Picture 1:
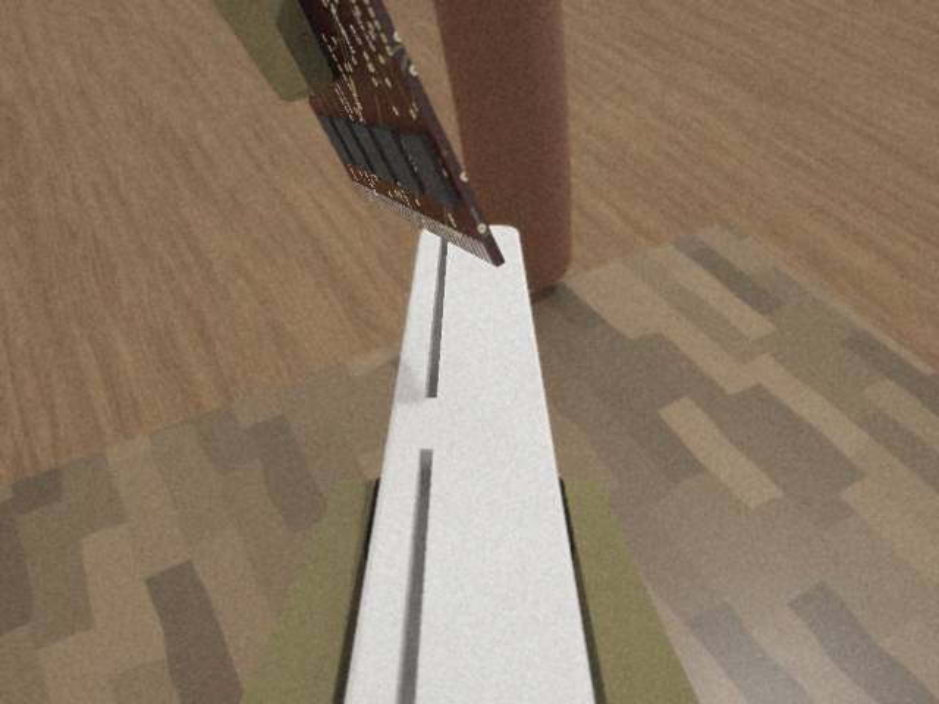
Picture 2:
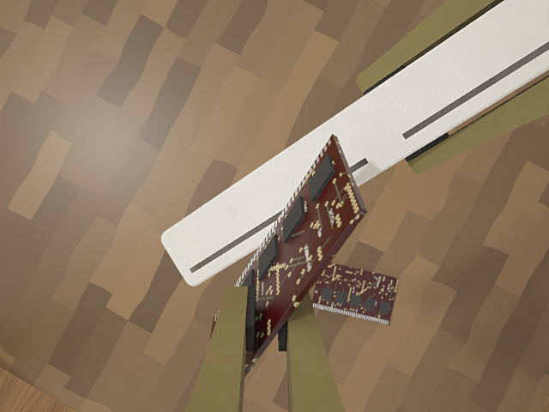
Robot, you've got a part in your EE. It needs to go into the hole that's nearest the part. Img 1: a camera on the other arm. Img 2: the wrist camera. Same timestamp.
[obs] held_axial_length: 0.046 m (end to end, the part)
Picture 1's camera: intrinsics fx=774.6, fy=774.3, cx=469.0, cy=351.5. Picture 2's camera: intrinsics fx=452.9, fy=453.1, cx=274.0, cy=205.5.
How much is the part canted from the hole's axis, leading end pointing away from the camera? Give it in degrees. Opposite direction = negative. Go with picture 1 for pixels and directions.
1
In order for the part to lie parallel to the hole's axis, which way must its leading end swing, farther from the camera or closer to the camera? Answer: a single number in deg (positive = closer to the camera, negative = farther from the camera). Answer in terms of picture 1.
1
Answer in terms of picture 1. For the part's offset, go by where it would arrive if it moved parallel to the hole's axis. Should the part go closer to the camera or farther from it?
Farther
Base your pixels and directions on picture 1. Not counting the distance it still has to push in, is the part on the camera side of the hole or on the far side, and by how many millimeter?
On the camera side, 1 mm.
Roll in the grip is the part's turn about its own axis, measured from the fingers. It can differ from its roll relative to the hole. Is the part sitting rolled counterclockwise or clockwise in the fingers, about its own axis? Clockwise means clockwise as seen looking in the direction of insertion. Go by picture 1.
Clockwise
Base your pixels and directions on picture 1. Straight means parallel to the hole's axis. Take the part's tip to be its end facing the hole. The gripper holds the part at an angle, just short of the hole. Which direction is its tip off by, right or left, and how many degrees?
Right, 25 degrees
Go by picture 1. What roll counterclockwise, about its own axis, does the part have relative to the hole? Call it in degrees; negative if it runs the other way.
25
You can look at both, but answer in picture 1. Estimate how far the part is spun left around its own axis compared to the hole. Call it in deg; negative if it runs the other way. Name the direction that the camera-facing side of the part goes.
-25
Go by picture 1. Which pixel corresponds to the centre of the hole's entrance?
(439, 296)
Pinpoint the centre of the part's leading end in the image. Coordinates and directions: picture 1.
(416, 221)
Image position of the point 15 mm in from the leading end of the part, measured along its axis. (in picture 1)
(378, 149)
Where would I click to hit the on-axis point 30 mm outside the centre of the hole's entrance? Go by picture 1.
(436, 145)
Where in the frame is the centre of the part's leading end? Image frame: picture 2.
(268, 236)
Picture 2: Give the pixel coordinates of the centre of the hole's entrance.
(272, 219)
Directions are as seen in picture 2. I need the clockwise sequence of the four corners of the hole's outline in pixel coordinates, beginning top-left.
(191, 267), (361, 159), (365, 164), (194, 271)
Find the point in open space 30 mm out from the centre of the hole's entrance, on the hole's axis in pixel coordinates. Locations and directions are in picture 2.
(243, 237)
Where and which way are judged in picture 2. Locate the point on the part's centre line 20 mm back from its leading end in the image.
(268, 273)
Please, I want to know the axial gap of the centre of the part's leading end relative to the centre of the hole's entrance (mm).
16
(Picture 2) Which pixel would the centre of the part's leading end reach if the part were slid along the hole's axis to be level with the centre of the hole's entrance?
(281, 227)
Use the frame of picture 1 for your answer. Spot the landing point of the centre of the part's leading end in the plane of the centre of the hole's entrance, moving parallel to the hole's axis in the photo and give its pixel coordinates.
(418, 299)
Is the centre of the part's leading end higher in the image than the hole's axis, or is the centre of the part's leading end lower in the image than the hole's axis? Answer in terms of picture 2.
Lower
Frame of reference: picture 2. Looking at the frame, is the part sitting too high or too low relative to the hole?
Too low
